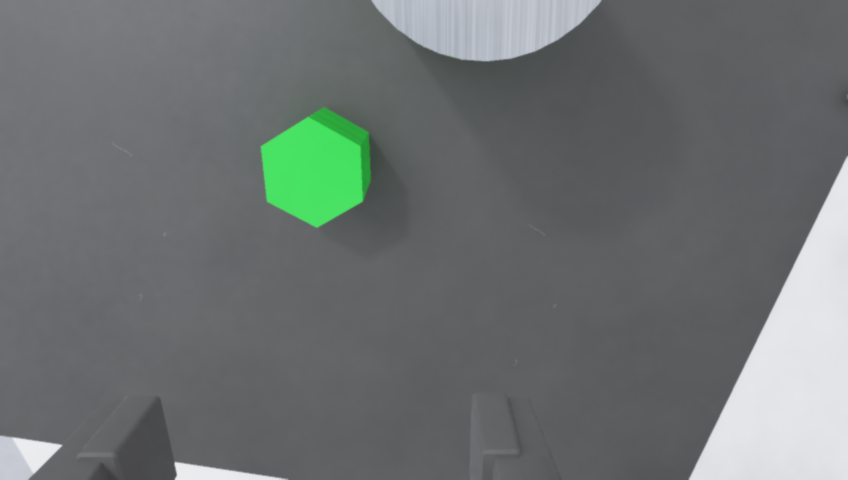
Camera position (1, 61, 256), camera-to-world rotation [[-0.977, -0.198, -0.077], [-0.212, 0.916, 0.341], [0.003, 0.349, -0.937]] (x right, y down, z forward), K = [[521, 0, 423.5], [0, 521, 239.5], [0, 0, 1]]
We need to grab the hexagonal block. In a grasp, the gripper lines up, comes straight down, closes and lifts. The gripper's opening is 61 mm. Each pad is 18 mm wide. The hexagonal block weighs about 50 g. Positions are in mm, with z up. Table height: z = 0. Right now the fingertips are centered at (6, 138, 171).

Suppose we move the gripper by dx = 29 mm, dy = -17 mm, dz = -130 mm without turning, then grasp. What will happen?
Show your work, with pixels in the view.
Open fingertips: (241, 176) and (386, 175)
Their height above the table: 41 mm
Way in: clear.
Between the pads: nothing. They close 4 mm short of it.
Answer: The fingers miss it, and close on air.

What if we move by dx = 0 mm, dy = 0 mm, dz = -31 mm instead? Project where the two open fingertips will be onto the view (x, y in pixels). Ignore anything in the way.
(224, 353) and (460, 351)

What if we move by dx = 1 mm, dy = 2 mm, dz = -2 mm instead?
(166, 436) and (461, 434)

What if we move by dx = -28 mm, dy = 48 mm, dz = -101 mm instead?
(340, 369) and (485, 368)

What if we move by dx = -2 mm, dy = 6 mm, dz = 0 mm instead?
(179, 460) and (473, 458)

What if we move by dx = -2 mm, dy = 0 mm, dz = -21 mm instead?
(220, 376) and (472, 374)

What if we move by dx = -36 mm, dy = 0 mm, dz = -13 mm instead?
(350, 424) and (614, 421)

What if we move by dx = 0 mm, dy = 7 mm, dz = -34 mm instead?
(224, 369) and (451, 367)

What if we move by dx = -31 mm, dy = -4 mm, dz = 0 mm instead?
(324, 445) and (621, 443)
